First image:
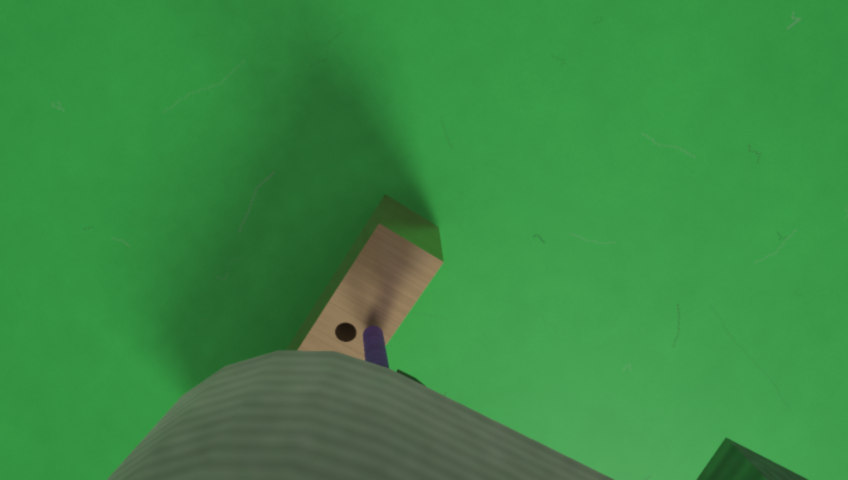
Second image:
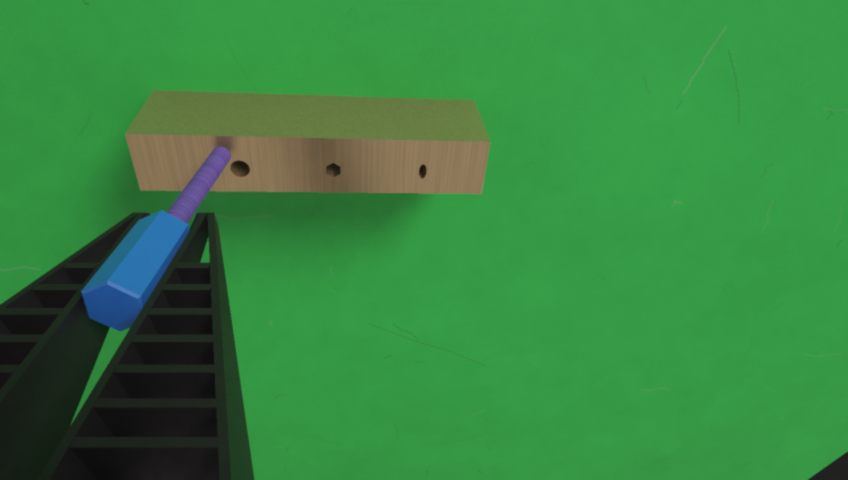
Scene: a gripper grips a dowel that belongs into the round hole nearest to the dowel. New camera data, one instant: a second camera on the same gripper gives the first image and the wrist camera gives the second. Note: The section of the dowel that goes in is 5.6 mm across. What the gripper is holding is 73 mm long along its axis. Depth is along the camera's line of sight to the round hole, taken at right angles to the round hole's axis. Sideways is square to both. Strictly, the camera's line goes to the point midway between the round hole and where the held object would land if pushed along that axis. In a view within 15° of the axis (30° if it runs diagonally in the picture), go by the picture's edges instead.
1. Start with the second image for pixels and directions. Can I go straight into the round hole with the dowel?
Not yet. Swing the dowel's tail end 8 deg to the right and 2 deg further from the camera, pivoting on its tip. Shift the dowel 6 mm to the right and 4 mm further from the camera. Then guide it straight in.
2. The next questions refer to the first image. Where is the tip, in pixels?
(372, 334)
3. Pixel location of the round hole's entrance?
(345, 332)
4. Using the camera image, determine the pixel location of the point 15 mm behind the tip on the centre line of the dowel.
(376, 360)
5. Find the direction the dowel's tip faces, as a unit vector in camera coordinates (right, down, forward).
[-0.14, -0.27, 0.95]
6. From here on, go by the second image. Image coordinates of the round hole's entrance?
(240, 168)
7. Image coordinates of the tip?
(221, 154)
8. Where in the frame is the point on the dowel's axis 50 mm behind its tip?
(158, 244)
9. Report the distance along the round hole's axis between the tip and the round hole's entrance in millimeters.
2 mm
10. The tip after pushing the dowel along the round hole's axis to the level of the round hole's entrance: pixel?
(223, 151)
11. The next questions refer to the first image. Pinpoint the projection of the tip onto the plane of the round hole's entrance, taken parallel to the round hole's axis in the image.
(373, 331)
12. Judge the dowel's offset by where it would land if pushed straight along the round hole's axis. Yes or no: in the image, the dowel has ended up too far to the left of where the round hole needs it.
No
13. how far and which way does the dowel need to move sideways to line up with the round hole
7 mm left
